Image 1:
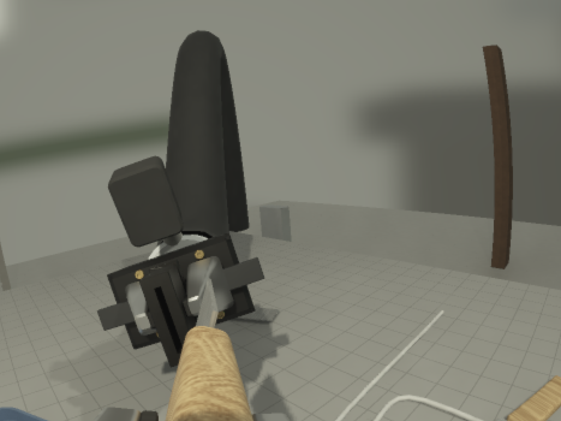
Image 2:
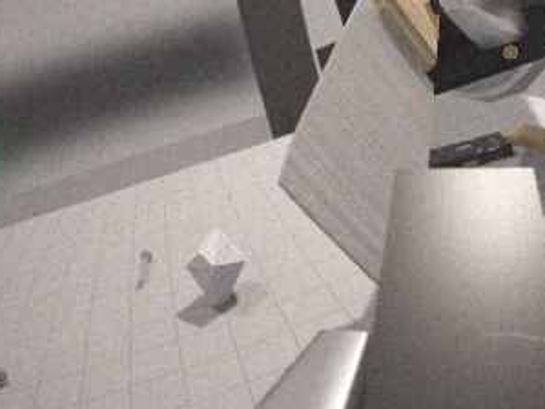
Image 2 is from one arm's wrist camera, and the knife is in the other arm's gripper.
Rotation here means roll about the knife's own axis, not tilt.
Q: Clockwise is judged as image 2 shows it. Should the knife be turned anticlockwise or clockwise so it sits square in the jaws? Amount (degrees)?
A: 12° clockwise

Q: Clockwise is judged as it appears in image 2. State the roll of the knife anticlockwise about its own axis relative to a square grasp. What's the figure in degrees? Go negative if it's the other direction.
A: +12

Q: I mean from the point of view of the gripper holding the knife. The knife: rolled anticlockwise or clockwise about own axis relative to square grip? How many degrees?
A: 12° clockwise
